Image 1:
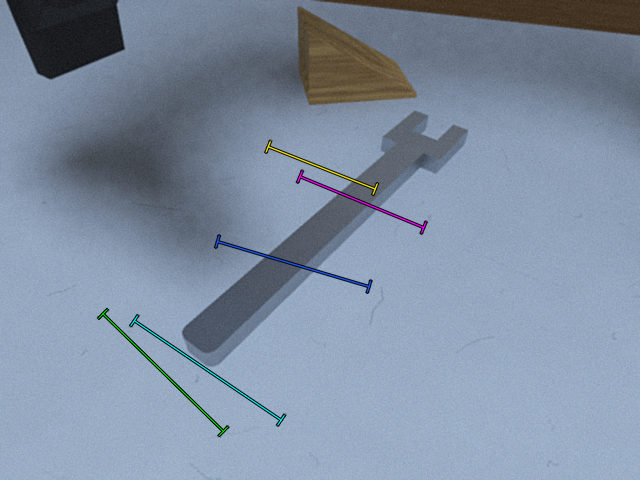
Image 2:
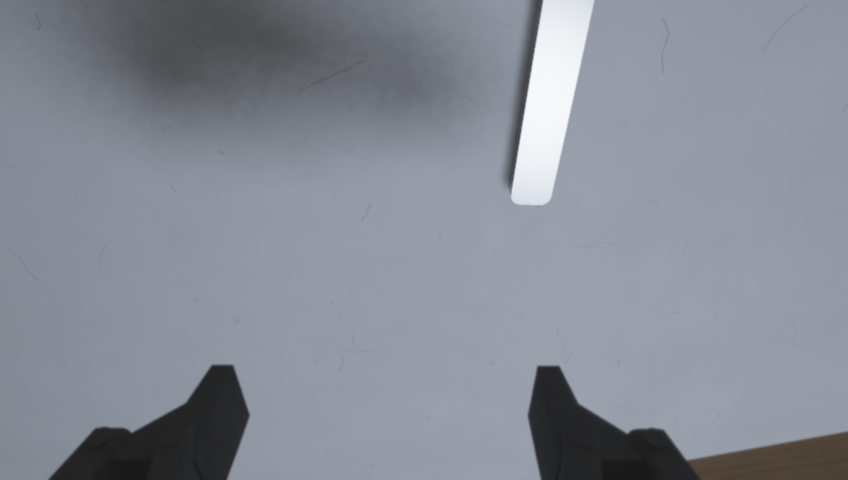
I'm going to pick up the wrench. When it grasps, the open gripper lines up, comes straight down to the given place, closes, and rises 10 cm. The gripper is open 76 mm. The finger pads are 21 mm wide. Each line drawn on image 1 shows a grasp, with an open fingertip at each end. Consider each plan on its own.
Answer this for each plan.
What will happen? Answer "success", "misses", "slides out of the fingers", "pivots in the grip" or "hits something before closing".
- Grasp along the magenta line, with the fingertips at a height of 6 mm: success
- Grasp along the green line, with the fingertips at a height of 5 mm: misses
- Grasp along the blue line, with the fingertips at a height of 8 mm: success
